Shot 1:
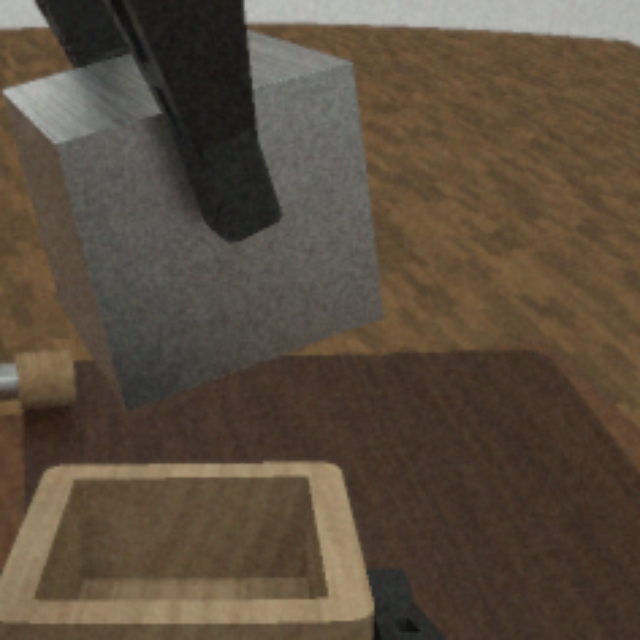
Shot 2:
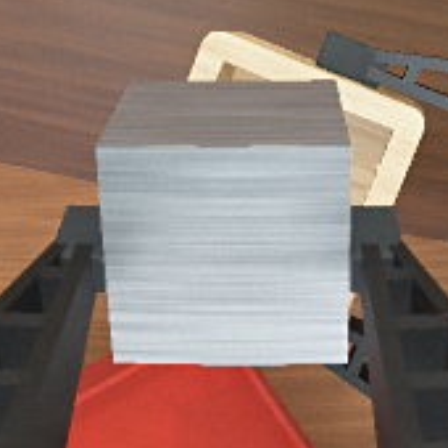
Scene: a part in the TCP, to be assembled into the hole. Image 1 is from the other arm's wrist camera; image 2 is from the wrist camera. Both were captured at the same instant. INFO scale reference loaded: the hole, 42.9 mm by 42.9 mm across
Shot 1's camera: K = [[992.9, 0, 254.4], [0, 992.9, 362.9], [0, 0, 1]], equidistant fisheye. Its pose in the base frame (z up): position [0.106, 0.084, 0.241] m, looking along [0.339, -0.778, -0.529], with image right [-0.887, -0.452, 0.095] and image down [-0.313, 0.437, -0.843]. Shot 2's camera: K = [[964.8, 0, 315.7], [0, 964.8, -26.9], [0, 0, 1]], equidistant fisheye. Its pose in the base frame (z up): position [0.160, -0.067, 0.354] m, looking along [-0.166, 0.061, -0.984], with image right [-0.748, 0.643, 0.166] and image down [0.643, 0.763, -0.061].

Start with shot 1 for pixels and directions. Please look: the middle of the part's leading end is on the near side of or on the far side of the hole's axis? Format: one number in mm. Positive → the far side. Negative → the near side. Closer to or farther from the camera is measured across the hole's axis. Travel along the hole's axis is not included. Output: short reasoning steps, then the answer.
Leading end at (209, 310), hole at (185, 532)
Gap along the axis ≈ 35.9 mm
Pushed straight in, it lands at (214, 519)
Its miss has a component of 12.2 px to the far side
Scale that way ≈ 2.76 px/mm
Offset = 12.2 / 2.76 = 4.4 mm
Answer: +4.4

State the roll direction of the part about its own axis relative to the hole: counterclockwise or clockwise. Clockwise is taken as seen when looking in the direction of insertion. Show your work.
Across its leading end, its midline runs from (89, 352) to (322, 271)
Matched to the hole, that would run from (85, 331) to (335, 289)
So it's rolled about 21° counterclockwise
Answer: Counterclockwise

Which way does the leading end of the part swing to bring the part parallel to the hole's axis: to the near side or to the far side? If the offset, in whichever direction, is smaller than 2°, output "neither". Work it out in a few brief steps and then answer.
If it were straight, the part would be seen about 75° from end-on
It's seen about 63° from end-on
Its back end leans 75 - 63 = 12° to the near side, so its leading end points to the far side
Answer: Near side

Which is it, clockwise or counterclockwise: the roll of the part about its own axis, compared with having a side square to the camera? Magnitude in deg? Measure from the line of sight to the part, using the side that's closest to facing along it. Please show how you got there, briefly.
Across its leading end, its midline runs from (89, 352) to (322, 271)
Square to the camera, that would run from (85, 336) to (333, 284)
So it's rolled about 16° counterclockwise
Answer: 16° counterclockwise
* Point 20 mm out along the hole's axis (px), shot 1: (181, 417)
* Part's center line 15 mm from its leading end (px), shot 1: (191, 222)
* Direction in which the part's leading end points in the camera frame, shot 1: [0.16, 0.85, 0.50]
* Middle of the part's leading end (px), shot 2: (235, 176)
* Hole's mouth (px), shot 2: (274, 179)
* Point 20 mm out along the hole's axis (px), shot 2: (261, 193)
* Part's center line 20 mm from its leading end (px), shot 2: (230, 217)
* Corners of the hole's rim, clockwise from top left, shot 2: (223, 60), (394, 129), (325, 295), (159, 225)
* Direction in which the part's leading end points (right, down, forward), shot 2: [-0.04, -0.16, 0.99]
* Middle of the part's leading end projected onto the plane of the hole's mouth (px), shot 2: (263, 154)

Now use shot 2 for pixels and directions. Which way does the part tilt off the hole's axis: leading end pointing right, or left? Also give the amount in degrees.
8° left

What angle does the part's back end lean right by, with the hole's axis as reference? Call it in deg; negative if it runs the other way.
+8

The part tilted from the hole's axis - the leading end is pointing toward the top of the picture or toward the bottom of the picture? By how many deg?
13° up

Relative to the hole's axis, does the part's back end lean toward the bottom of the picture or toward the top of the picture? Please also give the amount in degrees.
13° down
